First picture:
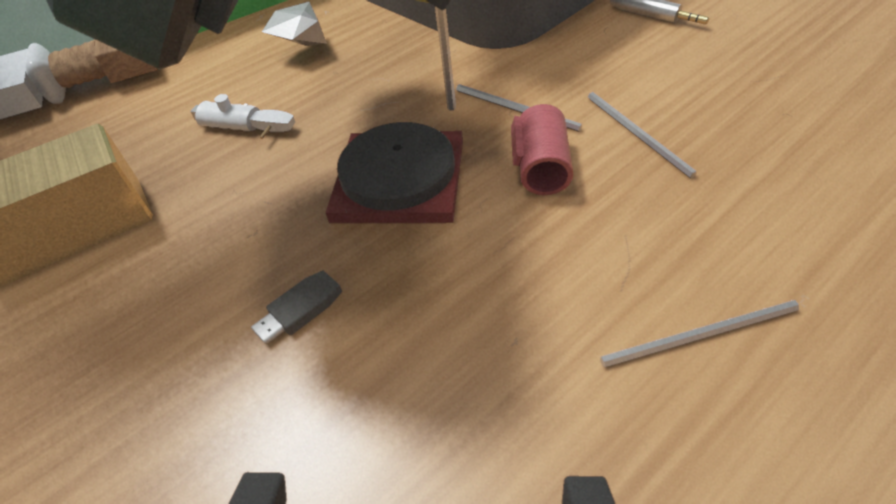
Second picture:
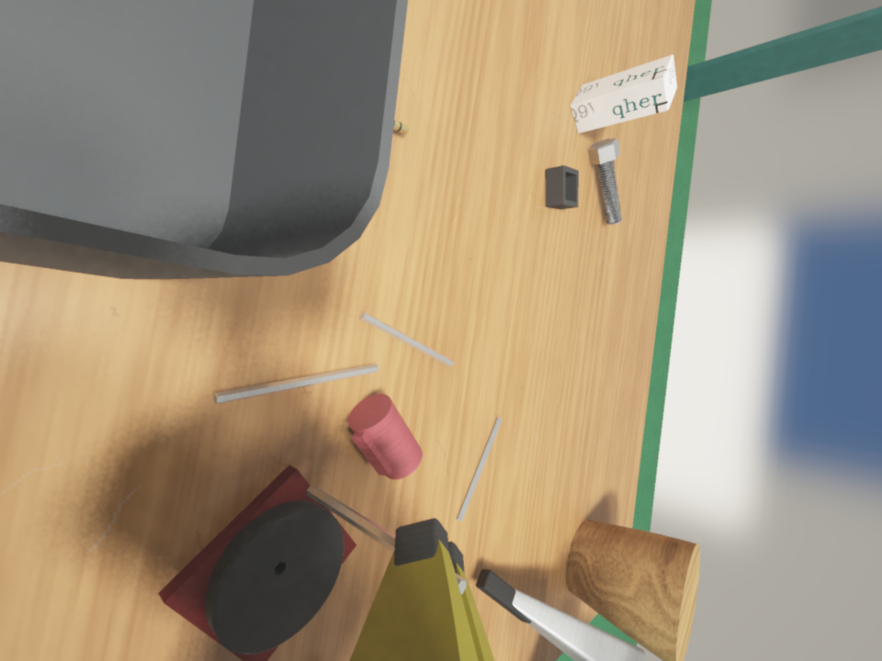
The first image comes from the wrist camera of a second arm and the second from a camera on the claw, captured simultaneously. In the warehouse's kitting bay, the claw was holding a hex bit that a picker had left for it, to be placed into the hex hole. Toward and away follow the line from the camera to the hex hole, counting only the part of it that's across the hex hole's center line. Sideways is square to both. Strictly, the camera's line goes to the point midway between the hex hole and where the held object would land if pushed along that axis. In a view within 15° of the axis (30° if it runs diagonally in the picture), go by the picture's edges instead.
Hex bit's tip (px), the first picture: (451, 108)
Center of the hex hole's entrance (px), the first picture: (397, 147)
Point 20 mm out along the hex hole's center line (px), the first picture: (387, 101)
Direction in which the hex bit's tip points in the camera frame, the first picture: [0.10, 0.64, 0.76]
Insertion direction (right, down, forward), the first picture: [0.10, 0.65, 0.75]
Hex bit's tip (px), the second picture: (310, 490)
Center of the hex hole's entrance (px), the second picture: (280, 568)
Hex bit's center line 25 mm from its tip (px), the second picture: (362, 523)
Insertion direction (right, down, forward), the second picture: [-0.75, -0.07, 0.65]
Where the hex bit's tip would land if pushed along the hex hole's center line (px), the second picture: (302, 485)
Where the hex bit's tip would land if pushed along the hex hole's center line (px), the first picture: (453, 119)

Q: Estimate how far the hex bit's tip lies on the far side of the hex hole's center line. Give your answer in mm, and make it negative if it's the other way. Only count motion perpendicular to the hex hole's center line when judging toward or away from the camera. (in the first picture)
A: +12

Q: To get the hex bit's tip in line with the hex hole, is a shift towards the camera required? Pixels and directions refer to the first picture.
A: Yes

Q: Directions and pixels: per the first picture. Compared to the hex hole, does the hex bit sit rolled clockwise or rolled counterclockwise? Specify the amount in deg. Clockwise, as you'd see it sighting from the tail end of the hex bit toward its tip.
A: Can't tell exactly from this view: somewhere between 6° clockwise and 22° counterclockwise. I'd look again from closer, or from another side.
